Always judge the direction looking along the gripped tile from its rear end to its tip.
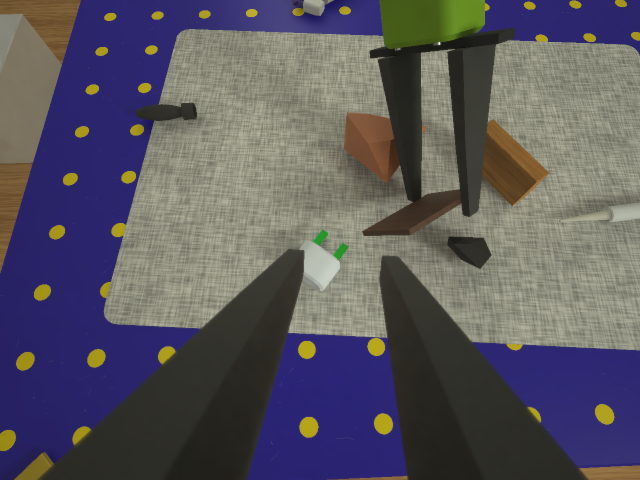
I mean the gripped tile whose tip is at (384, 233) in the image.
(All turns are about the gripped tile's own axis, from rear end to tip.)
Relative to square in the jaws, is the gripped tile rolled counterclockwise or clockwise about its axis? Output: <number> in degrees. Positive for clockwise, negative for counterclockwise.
18
